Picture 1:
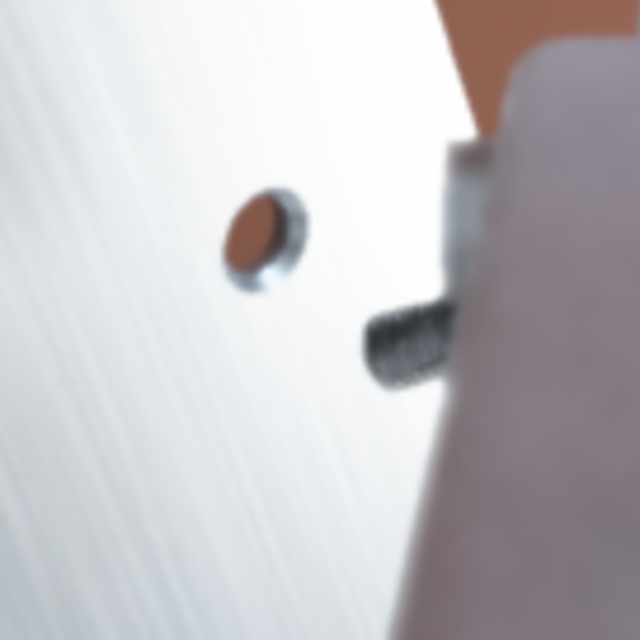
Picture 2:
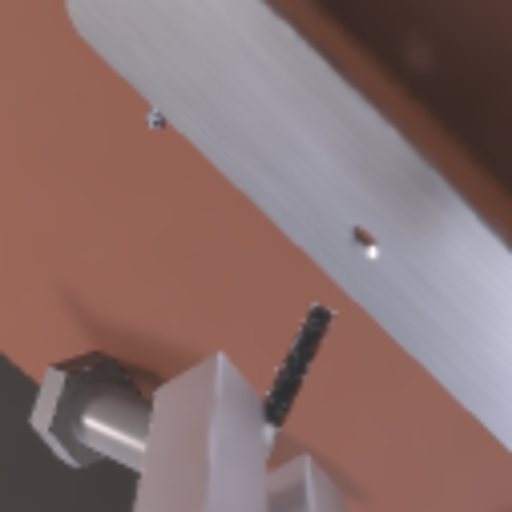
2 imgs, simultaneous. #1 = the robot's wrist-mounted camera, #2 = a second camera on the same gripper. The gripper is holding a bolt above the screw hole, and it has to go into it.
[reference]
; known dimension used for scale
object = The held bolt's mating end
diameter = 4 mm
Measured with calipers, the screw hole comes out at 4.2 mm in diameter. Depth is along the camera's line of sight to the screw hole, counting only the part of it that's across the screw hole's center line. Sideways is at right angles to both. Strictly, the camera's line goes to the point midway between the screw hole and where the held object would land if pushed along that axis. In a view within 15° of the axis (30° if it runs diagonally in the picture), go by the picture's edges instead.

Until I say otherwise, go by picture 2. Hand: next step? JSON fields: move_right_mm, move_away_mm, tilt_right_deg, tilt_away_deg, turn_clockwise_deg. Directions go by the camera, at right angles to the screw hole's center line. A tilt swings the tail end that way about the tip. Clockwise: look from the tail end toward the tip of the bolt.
{"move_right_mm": -1.6, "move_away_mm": 3.4, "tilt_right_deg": -14, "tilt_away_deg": -28, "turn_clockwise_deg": 0}
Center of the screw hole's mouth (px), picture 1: [266, 240]
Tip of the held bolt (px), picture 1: [384, 352]
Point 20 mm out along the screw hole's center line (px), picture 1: [541, 367]
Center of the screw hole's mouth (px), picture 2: [361, 240]
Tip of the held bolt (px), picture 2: [324, 307]
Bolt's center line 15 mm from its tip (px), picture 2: [274, 411]
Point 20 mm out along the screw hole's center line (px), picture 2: [277, 344]
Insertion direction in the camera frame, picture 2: [0.59, -0.65, 0.48]
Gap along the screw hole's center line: 13.3 mm
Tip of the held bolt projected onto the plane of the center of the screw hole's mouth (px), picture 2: [379, 238]
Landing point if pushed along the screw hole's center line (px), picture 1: [207, 268]
